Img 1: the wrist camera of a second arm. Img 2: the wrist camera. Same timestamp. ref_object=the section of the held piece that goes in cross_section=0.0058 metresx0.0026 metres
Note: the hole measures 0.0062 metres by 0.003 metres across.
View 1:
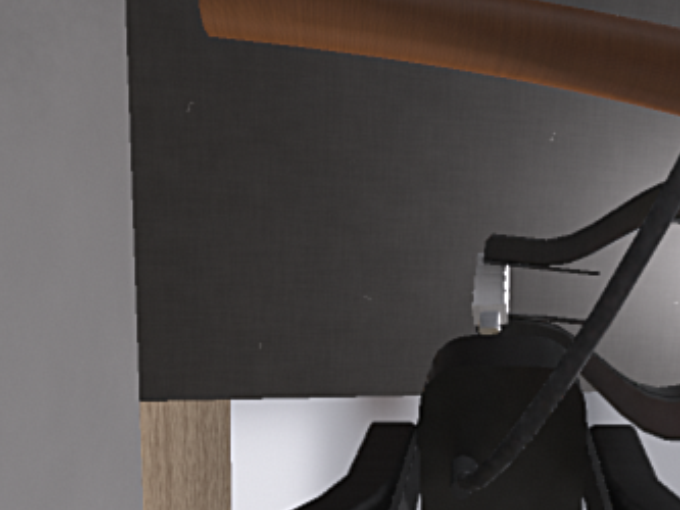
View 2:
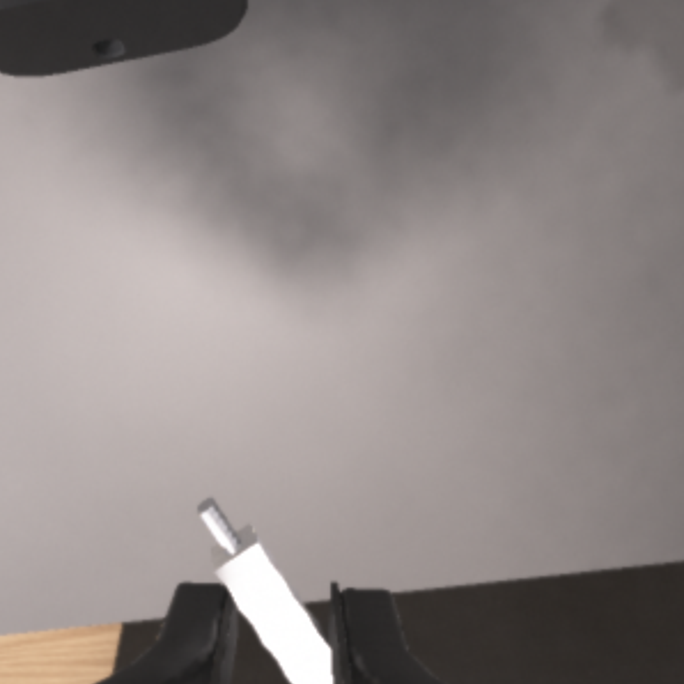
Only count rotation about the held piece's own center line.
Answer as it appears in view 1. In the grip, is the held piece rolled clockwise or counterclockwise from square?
Counterclockwise
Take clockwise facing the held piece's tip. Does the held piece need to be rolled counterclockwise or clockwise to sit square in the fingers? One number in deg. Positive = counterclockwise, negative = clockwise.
-11
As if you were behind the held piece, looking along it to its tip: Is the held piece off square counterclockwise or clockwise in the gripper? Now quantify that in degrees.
11 degrees clockwise
